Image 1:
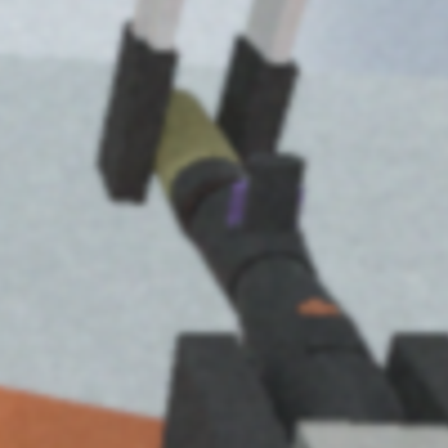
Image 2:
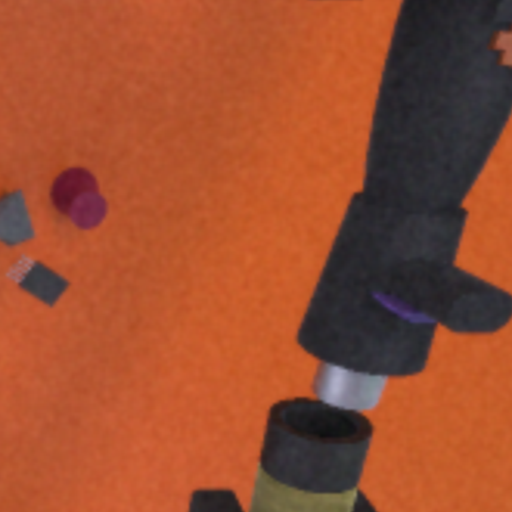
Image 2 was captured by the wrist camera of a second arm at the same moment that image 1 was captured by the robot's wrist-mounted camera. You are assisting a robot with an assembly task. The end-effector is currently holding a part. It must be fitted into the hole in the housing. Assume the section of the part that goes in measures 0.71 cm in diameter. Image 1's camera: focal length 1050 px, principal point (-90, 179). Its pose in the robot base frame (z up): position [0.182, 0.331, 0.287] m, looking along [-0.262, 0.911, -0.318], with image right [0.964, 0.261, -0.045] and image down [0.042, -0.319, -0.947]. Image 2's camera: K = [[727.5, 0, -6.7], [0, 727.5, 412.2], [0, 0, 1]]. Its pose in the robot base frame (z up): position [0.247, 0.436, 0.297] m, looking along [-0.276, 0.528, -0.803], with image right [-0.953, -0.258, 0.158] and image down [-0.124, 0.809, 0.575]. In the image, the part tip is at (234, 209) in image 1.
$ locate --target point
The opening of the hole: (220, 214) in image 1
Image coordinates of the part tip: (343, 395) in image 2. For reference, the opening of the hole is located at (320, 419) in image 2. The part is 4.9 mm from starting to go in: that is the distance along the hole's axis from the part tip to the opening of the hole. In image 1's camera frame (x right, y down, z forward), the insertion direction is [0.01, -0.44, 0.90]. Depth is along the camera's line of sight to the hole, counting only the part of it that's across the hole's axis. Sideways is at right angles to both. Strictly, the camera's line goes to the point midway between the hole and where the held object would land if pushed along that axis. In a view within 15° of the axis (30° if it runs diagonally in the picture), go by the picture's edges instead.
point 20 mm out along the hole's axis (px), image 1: (261, 292)
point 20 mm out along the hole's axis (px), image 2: (359, 255)
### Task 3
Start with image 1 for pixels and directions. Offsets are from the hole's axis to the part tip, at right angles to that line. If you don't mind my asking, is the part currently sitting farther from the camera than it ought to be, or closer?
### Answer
closer
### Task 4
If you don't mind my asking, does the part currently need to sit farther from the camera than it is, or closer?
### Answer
farther
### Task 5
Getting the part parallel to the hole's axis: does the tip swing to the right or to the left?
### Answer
left
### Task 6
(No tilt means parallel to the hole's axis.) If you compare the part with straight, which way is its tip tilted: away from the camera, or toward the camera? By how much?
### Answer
Away from the camera, 4 degrees
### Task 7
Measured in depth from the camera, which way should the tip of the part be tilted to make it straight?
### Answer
Toward the camera
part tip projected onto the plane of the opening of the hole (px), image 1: (224, 192)
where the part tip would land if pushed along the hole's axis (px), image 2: (333, 433)
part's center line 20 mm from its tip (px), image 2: (403, 217)
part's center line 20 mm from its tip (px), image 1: (270, 284)
